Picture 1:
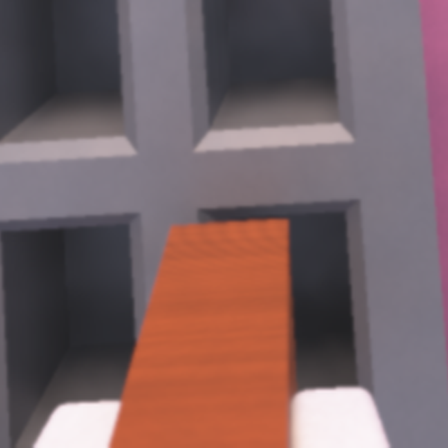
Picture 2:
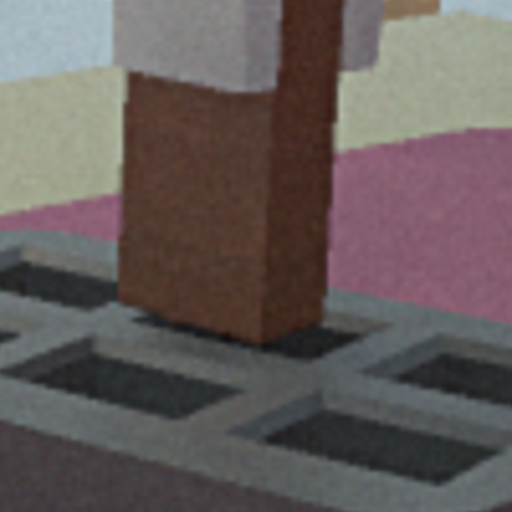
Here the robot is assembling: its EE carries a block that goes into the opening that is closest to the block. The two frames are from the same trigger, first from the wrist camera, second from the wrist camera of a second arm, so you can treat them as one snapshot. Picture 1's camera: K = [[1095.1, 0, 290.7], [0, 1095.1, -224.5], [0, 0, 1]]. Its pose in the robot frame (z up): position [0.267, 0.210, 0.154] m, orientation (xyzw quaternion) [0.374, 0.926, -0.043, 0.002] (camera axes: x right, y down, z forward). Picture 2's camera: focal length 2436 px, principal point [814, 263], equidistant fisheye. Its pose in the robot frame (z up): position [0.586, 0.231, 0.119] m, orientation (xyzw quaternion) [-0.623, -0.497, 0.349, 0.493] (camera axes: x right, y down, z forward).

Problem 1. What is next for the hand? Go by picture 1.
Swing the block's back end 2.6° left, pivoting on its tip. Shift the block 5.7 mm right and 0.8 mm away from the camera. Then slide it straight in.
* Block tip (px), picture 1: [234, 324]
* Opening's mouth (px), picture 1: [286, 333]
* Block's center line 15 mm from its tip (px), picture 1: [227, 398]
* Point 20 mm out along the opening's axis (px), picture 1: [277, 428]
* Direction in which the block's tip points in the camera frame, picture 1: [0.00, 0.04, 1.00]
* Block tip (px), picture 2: [220, 314]
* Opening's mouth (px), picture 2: [261, 322]
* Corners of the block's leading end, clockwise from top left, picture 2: [116, 305], [183, 285], [325, 323], [260, 345]
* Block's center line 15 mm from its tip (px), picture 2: [225, 191]
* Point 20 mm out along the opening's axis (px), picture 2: [260, 159]
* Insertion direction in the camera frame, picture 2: [-0.06, 0.96, 0.27]
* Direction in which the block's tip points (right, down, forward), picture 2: [-0.11, 0.96, 0.25]
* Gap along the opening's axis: 2.0 mm
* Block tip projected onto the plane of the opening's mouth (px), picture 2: [220, 330]
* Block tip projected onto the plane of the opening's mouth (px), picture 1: [236, 316]
